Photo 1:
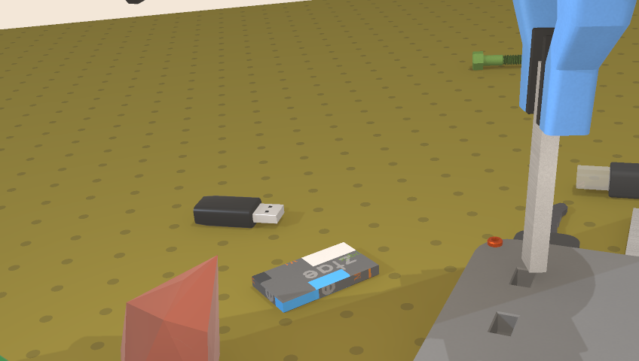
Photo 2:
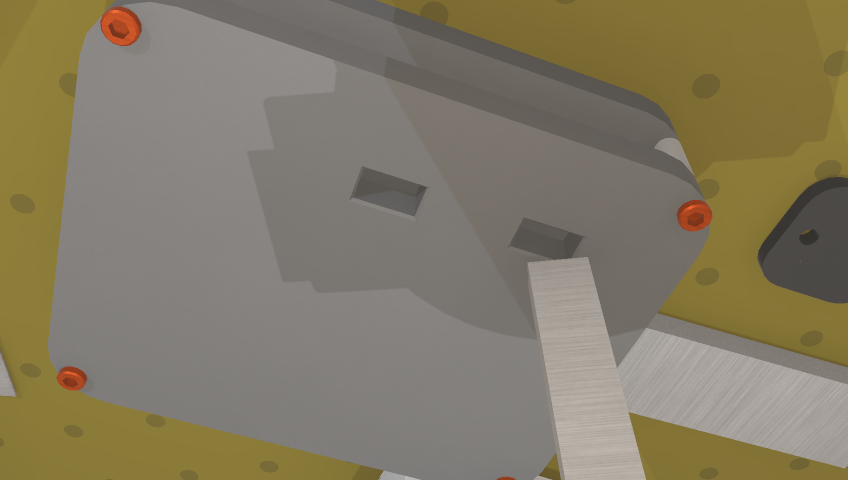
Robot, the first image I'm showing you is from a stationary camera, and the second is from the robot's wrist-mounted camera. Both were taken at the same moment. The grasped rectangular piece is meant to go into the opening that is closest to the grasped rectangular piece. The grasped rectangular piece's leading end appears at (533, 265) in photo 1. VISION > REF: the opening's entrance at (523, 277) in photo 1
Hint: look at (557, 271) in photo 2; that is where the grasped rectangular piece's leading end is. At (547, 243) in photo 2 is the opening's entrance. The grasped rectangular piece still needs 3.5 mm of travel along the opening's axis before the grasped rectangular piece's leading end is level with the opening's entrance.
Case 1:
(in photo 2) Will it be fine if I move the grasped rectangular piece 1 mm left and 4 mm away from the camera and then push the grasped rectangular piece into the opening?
No. That move goes the wrong way. Tilt the grasped rectangular piece's rear end 2 deg left and 3 deg toward the camera, pivoting on its tip. Turn it 26 deg clockwise, as seen from its rear end. Move the grasped rectangular piece 1 mm left and 4 mm toward the camera. Then push it straight in.
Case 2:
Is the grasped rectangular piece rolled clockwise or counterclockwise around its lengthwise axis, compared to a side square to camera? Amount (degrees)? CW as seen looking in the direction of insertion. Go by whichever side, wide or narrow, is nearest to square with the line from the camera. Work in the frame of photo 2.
clockwise, 9 deg
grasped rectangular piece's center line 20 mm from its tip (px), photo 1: (538, 210)
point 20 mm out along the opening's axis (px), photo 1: (525, 224)
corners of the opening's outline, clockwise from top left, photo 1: (517, 267), (536, 270), (529, 287), (510, 283)
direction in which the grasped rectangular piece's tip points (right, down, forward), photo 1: [0.02, 0.93, 0.36]
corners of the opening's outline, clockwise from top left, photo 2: (525, 220), (583, 238), (567, 265), (510, 247)
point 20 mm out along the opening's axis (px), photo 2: (558, 322)
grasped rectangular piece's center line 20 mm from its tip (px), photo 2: (576, 359)
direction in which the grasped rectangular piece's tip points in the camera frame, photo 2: [-0.02, -0.64, 0.77]
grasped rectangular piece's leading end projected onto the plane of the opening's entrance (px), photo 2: (555, 259)
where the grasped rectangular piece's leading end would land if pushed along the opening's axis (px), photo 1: (533, 274)
